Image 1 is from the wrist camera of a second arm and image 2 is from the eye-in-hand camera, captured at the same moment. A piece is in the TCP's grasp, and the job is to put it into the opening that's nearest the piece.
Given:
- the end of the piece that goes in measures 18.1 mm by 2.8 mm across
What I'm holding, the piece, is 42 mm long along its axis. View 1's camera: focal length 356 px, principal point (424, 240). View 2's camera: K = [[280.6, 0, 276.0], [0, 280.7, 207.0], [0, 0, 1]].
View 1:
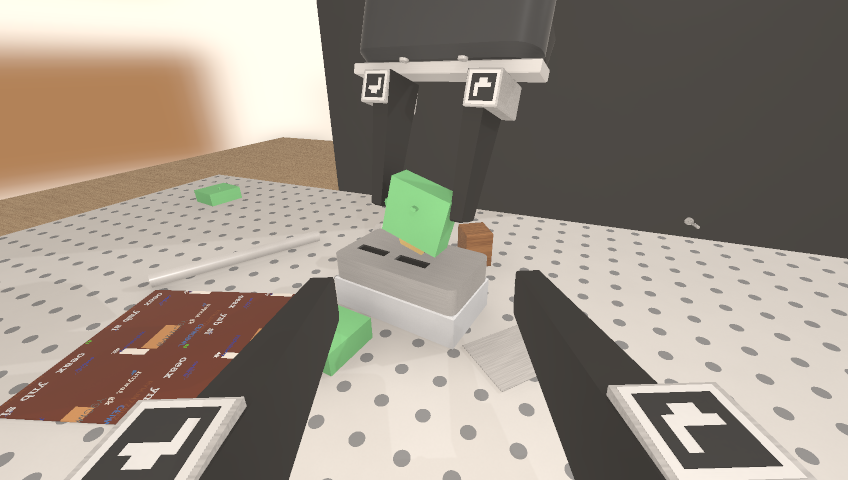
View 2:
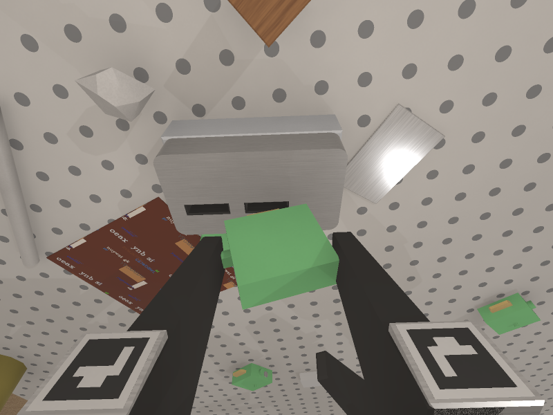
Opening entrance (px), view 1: (412, 261)
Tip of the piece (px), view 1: (411, 248)
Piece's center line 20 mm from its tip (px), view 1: (418, 220)
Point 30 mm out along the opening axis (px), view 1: (410, 215)
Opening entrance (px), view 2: (266, 207)
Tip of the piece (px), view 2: (263, 213)
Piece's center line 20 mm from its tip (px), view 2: (274, 242)
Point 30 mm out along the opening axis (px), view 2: (266, 252)
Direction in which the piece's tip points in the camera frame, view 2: [-0.28, -0.60, 0.75]
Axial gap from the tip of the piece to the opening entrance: 7.3 mm
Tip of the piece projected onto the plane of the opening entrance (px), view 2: (263, 204)
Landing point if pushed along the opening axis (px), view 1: (412, 259)
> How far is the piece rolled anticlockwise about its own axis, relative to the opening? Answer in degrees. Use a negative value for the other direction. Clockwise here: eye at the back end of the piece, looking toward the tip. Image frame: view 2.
0
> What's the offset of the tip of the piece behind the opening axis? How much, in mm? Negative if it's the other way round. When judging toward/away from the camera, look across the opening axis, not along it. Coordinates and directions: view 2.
-2.1
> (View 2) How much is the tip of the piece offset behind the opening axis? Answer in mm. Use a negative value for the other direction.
-2.1
